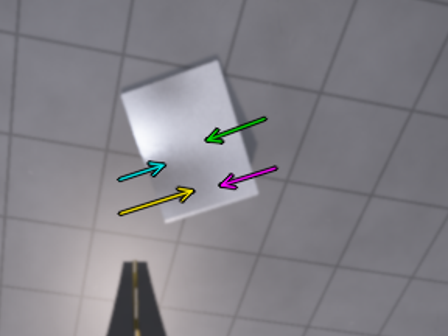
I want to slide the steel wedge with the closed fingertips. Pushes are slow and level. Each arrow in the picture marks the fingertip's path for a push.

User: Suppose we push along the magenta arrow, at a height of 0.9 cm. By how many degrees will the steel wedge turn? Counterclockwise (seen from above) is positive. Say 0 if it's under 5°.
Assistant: -22
